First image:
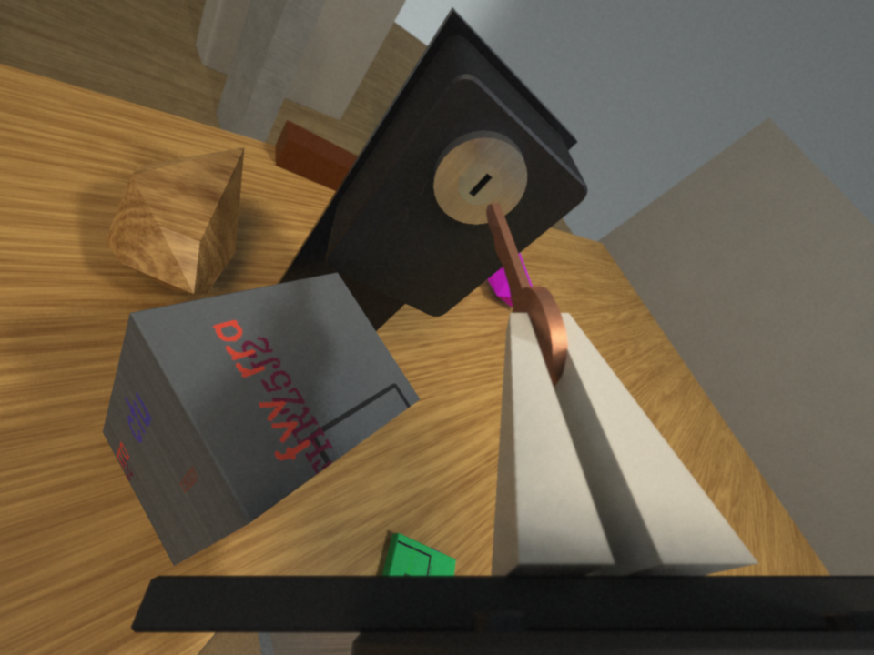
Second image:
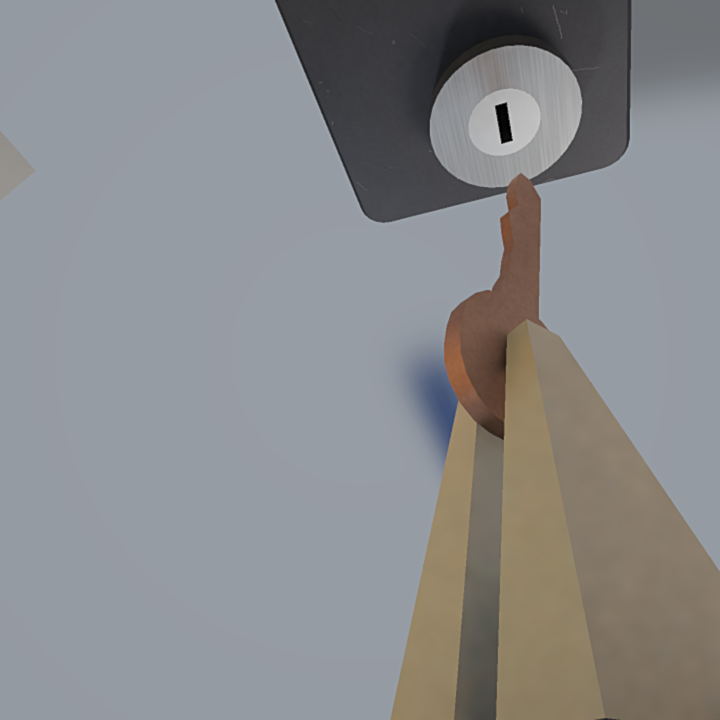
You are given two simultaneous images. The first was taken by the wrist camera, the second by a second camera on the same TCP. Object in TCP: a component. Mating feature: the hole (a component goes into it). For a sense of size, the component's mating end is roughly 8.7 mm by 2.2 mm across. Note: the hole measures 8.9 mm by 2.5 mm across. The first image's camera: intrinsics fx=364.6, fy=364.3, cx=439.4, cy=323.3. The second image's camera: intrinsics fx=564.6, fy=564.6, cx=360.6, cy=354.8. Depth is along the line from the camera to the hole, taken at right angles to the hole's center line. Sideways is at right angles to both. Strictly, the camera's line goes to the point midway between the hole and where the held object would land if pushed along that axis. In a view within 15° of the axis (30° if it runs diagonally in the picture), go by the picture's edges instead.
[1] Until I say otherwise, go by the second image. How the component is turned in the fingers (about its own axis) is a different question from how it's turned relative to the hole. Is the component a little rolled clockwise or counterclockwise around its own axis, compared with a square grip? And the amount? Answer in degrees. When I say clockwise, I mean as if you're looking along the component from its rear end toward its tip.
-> Clockwise, 4 deg
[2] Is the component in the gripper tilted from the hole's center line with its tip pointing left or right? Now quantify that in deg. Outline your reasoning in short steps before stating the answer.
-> Tip at (521, 180)
30 mm back along its center line: (514, 292)
If it were straight, that would be at (545, 288)
The difference has a component of 31.1 px left
At about 6.56 px/mm, that's 31.1 / 6.56 = 4.7 mm
Its rear end leans asin(4.7 / 30) = 9° that way, so its tip points right
=> Right, 9 deg
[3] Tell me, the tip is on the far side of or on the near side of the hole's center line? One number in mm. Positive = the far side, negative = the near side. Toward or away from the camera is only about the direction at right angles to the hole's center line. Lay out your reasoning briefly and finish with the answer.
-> The second image: tip at (521, 180), hole at (504, 123)
The first image: tip at (490, 208), hole at (480, 185)
Let g be the gap along the axis, d the offset away from the second image's camera, and s the offset to the right in the second image
s ≈ 0.8 mm
In the second image it looks 10.8 mm out along the axis: 0.5 g + 0.87 d - 0.01 s = 10.8
In the first image it looks 7.0 mm out along the axis: 0.53 g - 0.54 d - 0.66 s = 7.0
Solving: g = 16.9 mm, d = 2.7 mm
=> 2.7
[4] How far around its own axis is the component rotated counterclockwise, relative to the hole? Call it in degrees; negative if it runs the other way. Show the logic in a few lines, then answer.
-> Across its tip, its midline runs from (516, 176) to (525, 184)
Matched to the hole, that would run from (520, 174) to (522, 185)
So it's rolled about 36° counterclockwise
=> 36
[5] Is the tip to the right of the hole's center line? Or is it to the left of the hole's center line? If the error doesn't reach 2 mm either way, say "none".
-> none
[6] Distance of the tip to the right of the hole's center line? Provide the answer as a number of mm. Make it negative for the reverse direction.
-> 0.8
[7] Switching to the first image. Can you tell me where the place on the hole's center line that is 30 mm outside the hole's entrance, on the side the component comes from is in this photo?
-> (491, 243)
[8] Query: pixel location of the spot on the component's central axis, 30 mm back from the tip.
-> (518, 287)
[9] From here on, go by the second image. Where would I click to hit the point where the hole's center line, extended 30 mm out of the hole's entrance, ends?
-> (523, 211)
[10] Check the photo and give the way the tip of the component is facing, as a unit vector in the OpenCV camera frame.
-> [0.20, -0.79, 0.58]
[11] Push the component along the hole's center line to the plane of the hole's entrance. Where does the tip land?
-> (510, 133)
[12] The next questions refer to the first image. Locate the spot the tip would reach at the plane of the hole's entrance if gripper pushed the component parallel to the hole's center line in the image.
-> (483, 177)
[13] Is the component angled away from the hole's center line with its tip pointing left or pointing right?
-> Left
